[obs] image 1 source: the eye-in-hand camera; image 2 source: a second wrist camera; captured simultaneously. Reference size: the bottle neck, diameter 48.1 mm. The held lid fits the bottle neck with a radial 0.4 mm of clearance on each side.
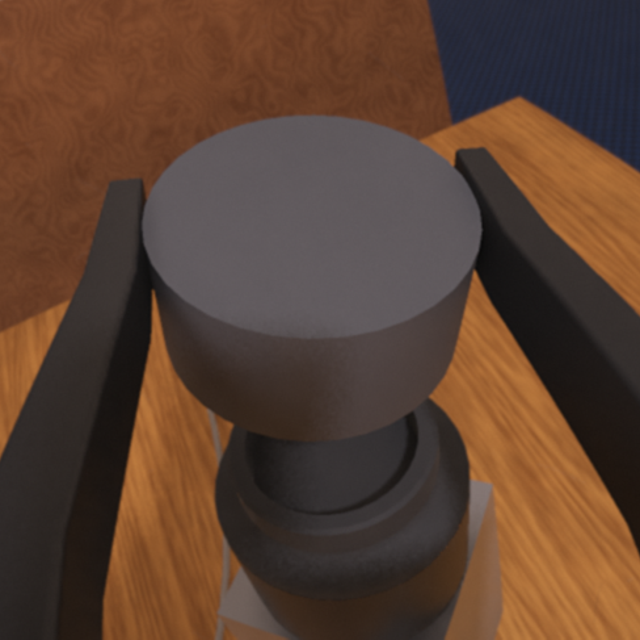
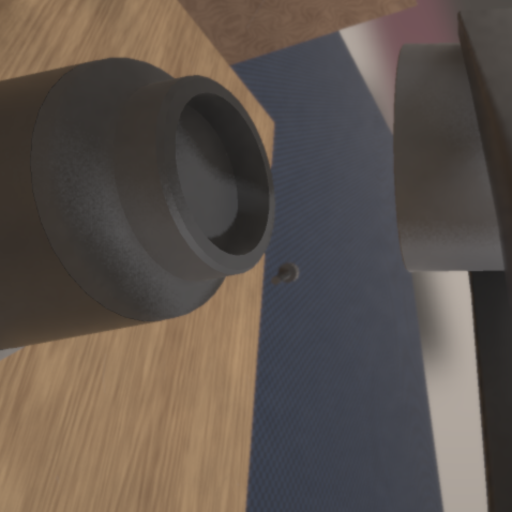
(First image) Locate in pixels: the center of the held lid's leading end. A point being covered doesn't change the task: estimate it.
(310, 316)
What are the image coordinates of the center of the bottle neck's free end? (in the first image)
(330, 437)
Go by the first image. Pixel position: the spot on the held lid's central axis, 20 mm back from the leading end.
(311, 230)
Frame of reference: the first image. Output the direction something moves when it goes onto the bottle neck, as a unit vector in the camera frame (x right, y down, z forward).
[0.22, 0.74, 0.64]
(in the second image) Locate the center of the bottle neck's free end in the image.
(229, 174)
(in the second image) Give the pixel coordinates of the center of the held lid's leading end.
(408, 158)
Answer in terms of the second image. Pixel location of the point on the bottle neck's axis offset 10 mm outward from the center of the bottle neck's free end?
(269, 166)
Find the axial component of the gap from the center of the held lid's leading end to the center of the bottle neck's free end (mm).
43.7 mm
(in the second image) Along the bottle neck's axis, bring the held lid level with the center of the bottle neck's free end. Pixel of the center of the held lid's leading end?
(228, 194)
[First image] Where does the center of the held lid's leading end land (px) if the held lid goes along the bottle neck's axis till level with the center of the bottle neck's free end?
(343, 453)
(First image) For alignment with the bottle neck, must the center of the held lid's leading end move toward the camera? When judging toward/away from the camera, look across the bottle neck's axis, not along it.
No
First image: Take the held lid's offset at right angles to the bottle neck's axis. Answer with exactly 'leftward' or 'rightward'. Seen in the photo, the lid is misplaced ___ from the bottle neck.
rightward
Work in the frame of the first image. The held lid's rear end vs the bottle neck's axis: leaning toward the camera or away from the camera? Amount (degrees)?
Toward, 5 deg
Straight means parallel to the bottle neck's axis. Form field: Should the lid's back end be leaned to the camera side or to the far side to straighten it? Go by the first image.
The back end should be leaned 5° to the far side.
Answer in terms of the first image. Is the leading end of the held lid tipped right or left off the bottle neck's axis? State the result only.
Left
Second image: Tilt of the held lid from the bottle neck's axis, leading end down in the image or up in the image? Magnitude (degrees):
Up, 10 deg
